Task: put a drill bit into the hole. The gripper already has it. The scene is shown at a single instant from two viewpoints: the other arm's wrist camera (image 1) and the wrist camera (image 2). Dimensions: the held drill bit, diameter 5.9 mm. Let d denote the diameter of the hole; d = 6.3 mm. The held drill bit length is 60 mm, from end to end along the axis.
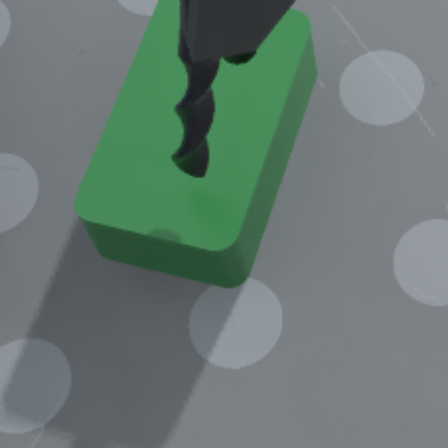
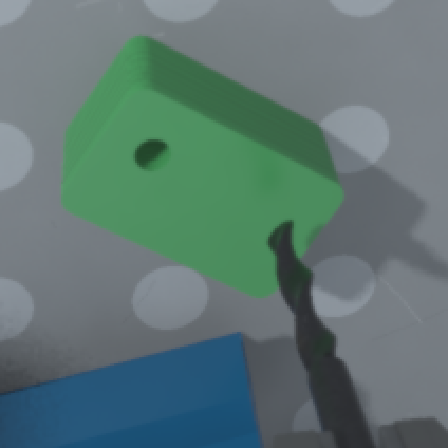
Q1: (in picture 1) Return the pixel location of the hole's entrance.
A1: [238, 48]
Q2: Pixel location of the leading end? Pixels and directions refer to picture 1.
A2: [189, 166]
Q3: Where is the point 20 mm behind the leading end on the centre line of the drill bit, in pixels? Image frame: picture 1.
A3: [195, 100]
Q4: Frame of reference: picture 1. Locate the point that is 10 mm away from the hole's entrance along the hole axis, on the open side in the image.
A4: [231, 17]
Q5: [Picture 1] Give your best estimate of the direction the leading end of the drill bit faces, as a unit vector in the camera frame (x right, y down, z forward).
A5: [-0.19, 0.58, 0.80]
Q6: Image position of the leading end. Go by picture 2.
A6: [280, 233]
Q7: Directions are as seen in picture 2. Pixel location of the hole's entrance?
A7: [152, 155]
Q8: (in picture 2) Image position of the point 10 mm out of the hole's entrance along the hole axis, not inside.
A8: [155, 197]
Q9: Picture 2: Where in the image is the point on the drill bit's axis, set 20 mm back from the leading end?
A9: [306, 310]
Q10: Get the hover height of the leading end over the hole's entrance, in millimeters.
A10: 6 mm
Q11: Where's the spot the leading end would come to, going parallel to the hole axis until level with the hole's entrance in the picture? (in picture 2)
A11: [274, 208]
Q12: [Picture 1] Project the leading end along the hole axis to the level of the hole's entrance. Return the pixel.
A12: [194, 182]
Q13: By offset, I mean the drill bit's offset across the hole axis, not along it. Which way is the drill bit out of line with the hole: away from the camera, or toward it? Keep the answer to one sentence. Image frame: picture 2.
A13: It is out of line away from the camera.
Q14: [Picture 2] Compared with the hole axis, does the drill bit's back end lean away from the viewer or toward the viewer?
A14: Toward
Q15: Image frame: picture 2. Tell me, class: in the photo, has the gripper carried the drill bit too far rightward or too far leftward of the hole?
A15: It has carried it too far rightward.
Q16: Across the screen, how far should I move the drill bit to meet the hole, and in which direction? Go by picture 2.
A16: 20 mm to the left
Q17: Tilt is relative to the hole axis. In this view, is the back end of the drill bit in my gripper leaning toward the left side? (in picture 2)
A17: No
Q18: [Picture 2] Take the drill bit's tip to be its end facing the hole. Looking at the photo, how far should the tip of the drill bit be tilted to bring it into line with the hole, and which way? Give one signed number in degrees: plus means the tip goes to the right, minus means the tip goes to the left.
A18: 2.1°
